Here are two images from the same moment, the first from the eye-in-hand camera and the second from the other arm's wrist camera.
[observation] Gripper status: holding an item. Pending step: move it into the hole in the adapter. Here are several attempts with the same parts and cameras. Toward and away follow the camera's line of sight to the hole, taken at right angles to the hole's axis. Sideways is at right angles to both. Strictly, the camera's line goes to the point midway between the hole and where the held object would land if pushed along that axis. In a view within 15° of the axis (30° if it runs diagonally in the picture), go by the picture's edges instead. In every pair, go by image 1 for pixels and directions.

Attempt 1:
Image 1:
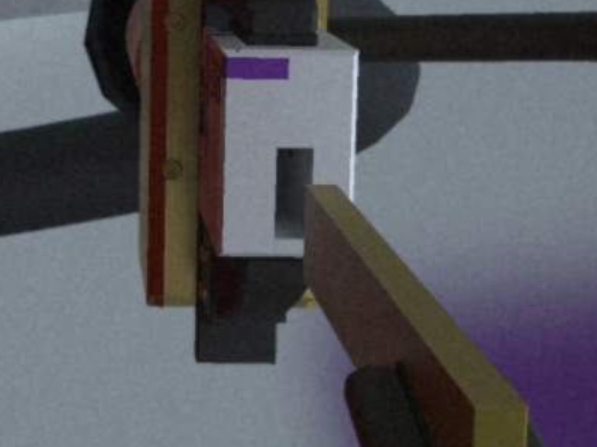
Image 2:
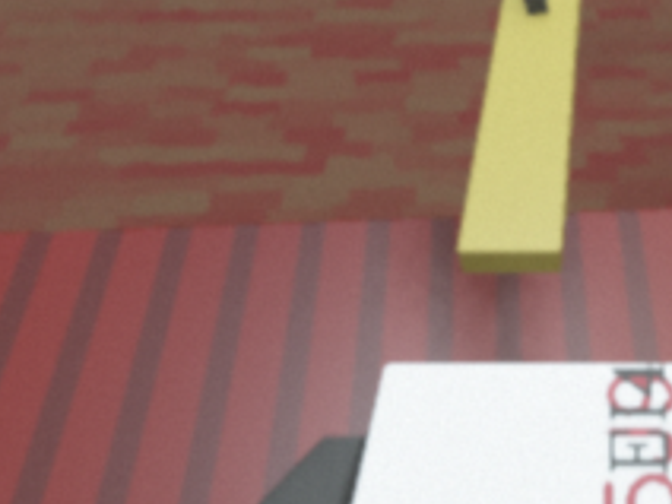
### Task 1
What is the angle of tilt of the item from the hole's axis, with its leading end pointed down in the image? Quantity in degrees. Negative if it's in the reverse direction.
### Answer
0.0

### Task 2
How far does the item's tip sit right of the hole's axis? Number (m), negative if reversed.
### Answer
0.0000

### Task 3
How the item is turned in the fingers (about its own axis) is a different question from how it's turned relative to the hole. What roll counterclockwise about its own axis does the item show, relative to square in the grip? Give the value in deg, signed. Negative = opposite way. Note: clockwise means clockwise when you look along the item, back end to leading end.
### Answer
0.0

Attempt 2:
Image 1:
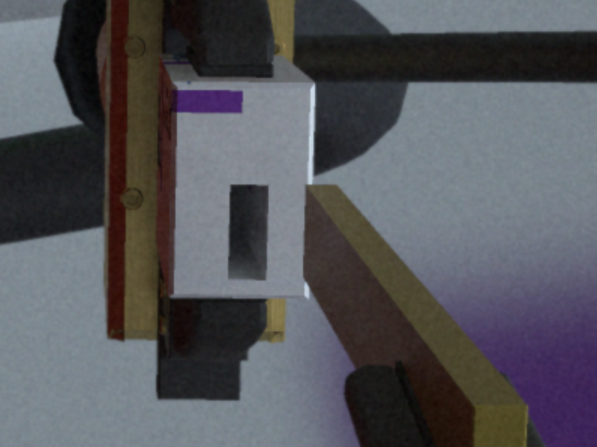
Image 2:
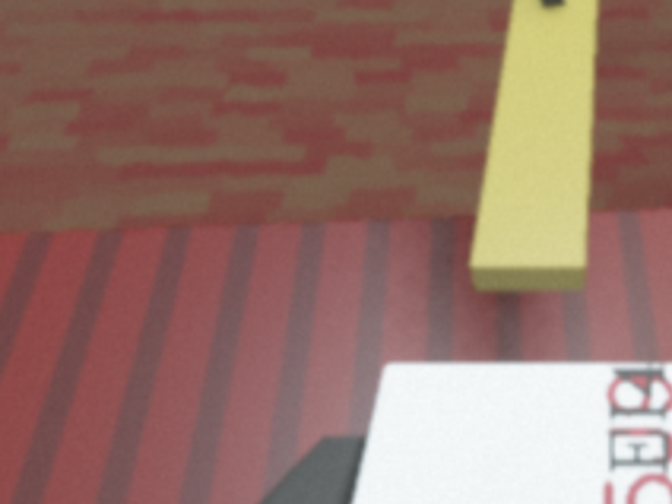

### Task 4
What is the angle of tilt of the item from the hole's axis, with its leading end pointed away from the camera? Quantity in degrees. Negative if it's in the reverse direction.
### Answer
0.0

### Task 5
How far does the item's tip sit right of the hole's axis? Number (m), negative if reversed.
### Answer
+0.0103

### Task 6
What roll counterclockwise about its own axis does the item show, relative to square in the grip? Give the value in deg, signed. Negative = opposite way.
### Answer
0.0

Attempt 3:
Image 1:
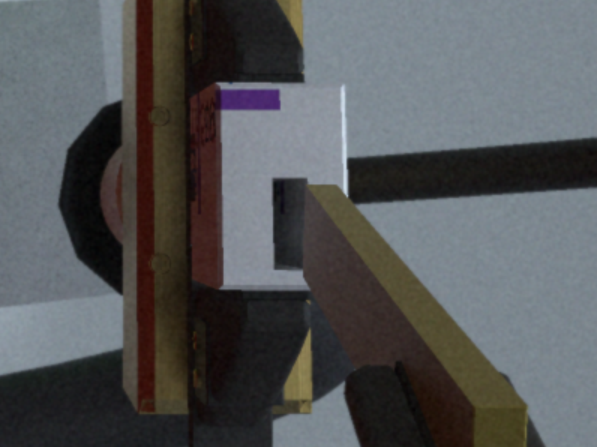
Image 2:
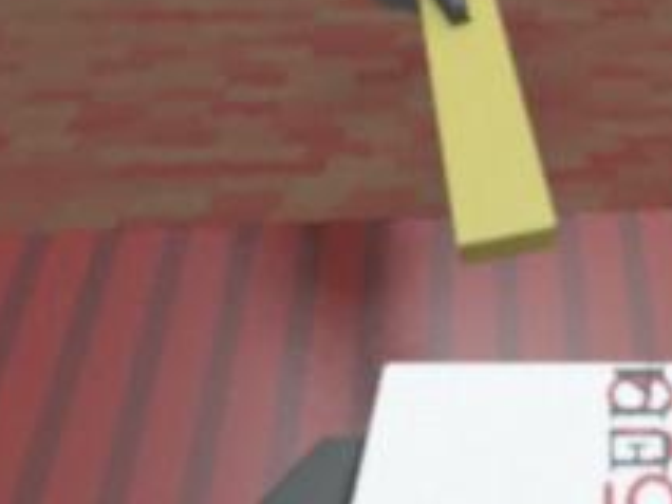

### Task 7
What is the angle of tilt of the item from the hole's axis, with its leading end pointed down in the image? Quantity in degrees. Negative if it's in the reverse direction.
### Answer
-14.9

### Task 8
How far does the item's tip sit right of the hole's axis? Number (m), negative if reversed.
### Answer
-0.0015

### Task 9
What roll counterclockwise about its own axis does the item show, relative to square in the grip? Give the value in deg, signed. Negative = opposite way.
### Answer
0.0

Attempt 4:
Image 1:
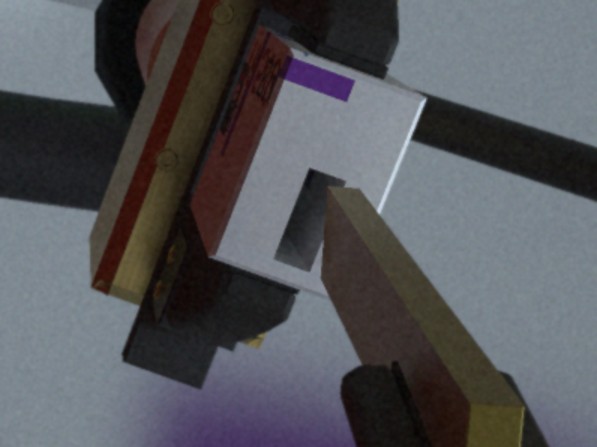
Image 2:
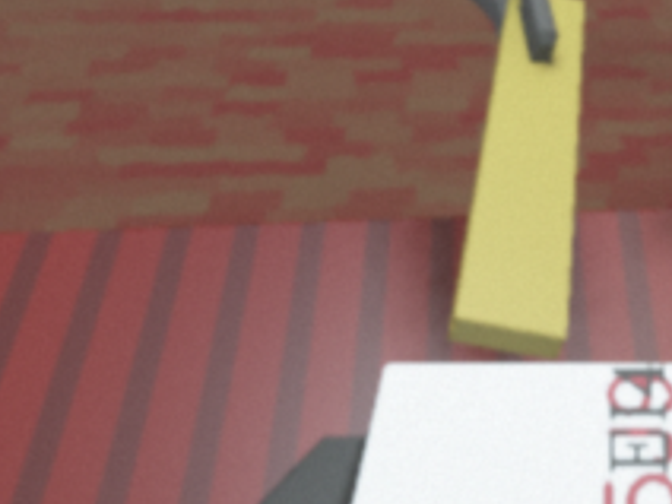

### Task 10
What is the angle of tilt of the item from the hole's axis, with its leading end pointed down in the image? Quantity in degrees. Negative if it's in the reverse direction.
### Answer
+0.4

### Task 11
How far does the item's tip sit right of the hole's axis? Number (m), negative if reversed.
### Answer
+0.0033

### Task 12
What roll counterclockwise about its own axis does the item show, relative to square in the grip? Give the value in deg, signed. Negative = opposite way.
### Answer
-2.7
